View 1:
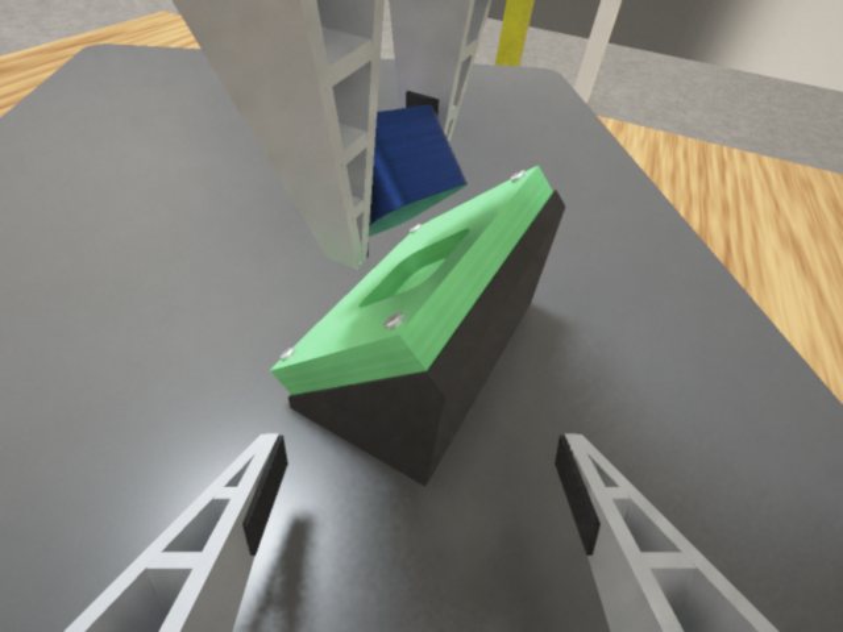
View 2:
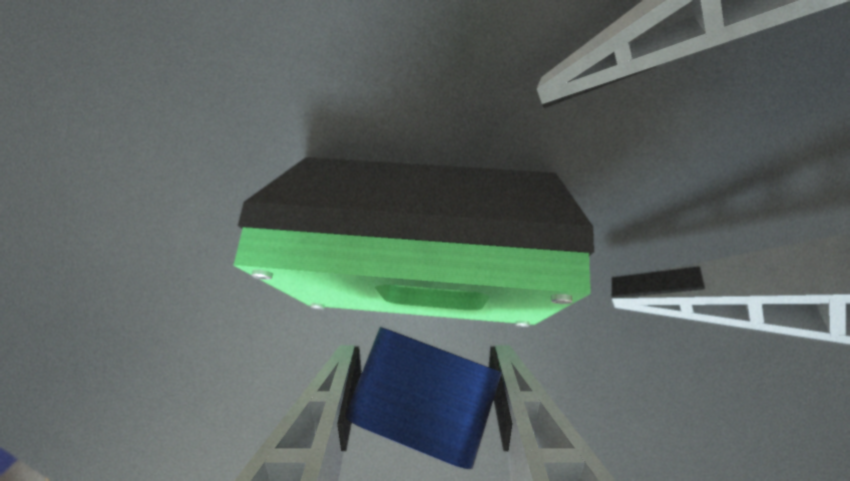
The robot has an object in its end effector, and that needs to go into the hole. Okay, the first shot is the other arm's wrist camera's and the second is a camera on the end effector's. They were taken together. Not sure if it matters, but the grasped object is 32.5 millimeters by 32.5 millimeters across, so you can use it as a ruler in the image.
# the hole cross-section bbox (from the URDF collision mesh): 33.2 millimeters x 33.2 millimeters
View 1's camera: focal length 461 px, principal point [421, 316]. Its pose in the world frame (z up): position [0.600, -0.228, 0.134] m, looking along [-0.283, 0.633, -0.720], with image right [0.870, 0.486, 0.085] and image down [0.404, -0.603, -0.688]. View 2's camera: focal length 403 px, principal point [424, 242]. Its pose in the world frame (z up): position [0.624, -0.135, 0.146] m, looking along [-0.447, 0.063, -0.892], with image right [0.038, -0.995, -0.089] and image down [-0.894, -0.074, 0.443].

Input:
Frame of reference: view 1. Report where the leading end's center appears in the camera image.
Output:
[400, 217]
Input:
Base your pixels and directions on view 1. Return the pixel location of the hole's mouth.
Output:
[413, 267]
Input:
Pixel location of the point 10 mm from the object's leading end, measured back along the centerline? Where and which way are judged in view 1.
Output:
[384, 183]
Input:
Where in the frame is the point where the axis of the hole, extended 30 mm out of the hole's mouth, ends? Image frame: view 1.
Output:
[354, 184]
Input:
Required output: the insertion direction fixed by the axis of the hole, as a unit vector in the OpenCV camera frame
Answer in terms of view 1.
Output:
[0.56, 0.77, 0.30]
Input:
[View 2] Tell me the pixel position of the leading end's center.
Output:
[438, 350]
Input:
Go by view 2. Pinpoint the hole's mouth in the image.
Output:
[432, 298]
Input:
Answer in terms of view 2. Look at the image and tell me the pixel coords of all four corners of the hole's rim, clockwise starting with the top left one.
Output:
[371, 283], [492, 292], [480, 311], [386, 303]
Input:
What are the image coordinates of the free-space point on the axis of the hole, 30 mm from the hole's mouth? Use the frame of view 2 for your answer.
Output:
[423, 401]
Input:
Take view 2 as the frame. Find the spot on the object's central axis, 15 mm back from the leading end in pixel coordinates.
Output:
[419, 405]
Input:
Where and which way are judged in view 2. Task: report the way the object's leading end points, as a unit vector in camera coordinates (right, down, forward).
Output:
[0.35, -0.90, 0.26]
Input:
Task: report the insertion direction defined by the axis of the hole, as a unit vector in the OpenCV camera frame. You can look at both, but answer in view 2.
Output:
[0.09, -0.95, 0.31]
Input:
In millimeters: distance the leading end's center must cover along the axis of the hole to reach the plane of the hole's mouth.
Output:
15.9 mm
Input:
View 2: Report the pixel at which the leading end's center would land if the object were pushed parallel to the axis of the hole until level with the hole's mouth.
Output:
[443, 293]
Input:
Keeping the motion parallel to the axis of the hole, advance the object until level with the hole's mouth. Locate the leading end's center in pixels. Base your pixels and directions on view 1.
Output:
[432, 263]
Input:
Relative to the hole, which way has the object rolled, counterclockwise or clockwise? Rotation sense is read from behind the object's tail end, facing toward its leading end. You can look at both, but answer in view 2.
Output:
Clockwise
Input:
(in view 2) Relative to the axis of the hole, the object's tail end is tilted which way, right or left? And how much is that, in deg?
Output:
Left, 15 degrees
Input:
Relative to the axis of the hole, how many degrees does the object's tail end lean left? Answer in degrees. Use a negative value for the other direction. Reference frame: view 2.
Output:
15
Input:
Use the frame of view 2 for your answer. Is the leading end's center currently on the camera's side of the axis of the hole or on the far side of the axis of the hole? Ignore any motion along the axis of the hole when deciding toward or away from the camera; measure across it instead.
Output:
Camera's side
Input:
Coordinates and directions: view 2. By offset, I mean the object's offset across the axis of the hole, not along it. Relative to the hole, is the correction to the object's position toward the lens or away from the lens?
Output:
Away from the lens
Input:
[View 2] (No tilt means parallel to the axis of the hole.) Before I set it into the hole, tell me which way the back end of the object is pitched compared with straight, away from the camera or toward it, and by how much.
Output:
Away from the camera by 2°
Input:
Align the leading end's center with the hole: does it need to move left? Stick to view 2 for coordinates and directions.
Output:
Yes
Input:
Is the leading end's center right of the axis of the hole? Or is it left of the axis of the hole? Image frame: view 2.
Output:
Right
